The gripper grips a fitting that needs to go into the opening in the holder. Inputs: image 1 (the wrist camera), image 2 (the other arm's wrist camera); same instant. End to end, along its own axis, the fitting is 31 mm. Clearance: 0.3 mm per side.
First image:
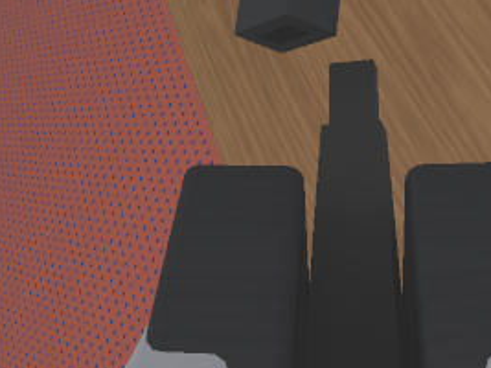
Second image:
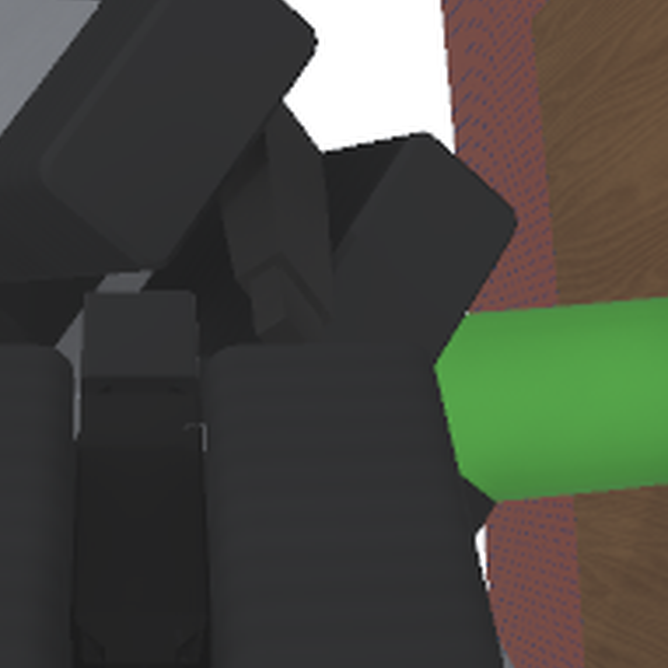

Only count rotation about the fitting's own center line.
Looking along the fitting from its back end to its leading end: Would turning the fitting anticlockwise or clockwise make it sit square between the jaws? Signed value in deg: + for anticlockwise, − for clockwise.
-12
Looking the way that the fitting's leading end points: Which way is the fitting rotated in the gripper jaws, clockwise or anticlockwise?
Anticlockwise
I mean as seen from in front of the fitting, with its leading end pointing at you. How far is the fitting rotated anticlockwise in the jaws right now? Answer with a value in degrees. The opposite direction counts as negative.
-12
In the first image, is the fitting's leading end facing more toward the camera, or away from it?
Away
